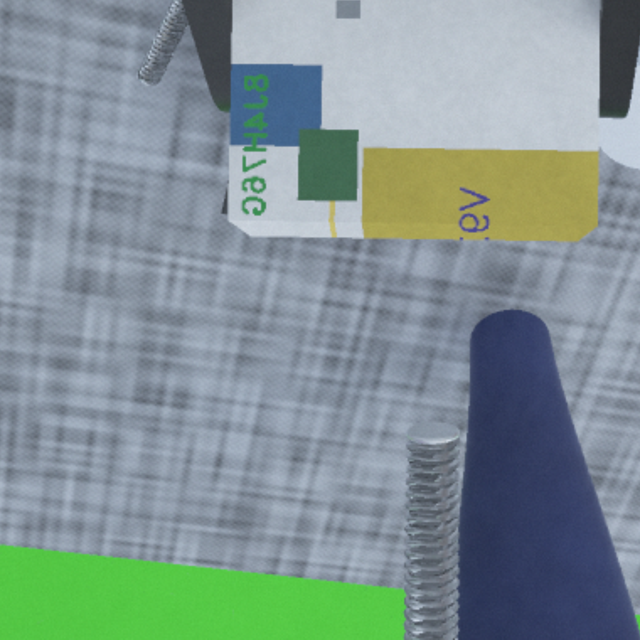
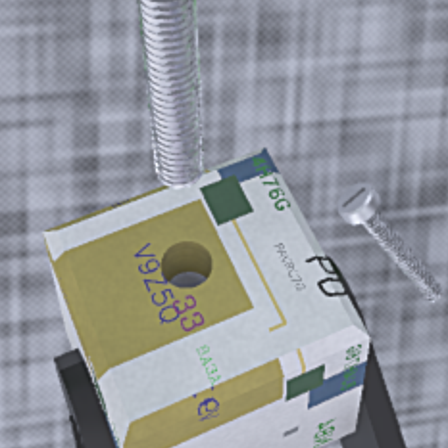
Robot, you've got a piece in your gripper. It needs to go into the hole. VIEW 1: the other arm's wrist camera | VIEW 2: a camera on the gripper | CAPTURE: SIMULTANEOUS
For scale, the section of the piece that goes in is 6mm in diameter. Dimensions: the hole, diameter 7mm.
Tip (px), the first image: (433, 430)
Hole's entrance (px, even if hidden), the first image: (436, 214)
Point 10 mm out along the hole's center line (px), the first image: (434, 306)
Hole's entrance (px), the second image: (186, 264)
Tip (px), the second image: (179, 168)
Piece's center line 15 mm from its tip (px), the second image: (174, 94)
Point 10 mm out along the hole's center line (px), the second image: (184, 225)
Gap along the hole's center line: 23 mm
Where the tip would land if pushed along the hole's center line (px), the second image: (186, 264)
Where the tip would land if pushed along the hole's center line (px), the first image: (436, 214)
